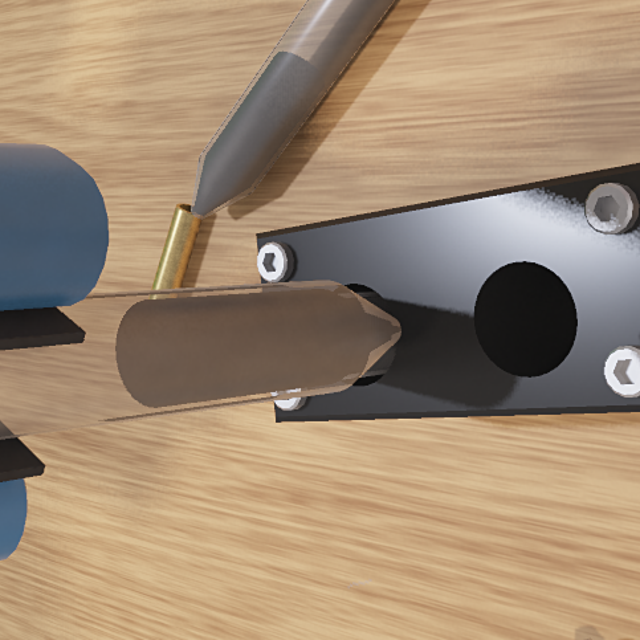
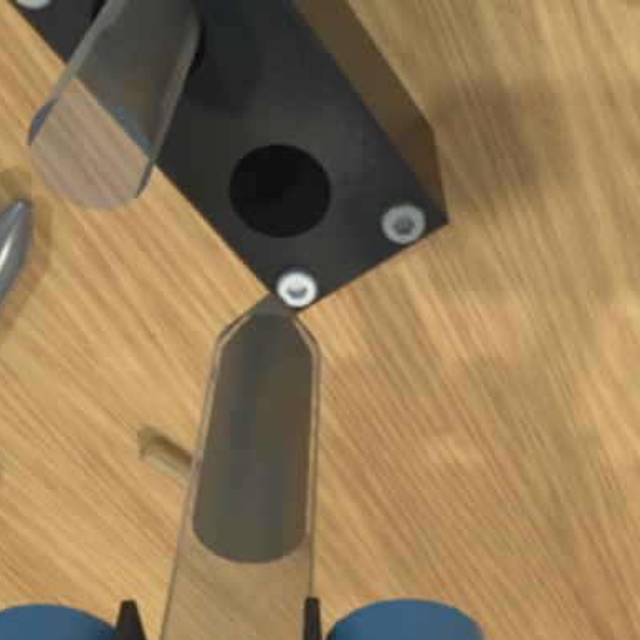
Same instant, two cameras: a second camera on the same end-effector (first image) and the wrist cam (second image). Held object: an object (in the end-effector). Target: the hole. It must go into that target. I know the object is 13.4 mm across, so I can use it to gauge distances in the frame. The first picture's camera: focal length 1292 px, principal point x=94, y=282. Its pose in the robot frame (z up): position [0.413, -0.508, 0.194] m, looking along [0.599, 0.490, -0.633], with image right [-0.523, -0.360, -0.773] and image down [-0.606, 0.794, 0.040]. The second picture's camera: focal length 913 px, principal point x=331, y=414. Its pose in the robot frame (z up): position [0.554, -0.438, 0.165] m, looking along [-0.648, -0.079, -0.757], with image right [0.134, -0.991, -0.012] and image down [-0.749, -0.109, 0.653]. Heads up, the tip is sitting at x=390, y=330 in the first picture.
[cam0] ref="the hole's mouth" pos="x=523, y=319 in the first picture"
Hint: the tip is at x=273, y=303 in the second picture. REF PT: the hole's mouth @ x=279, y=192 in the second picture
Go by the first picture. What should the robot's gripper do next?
It's lined up and straight, so slide it straight in.
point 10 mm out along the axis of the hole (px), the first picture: x=482, y=323
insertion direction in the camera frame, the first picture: [0.77, -0.04, 0.63]
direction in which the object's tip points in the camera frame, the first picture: [0.78, -0.04, 0.63]
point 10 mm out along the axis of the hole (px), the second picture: x=276, y=224
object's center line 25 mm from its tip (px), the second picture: x=259, y=428
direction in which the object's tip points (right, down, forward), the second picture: [0.01, -0.65, 0.76]
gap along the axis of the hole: 30.6 mm
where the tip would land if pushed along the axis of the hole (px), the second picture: x=285, y=195
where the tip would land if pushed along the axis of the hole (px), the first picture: x=528, y=315
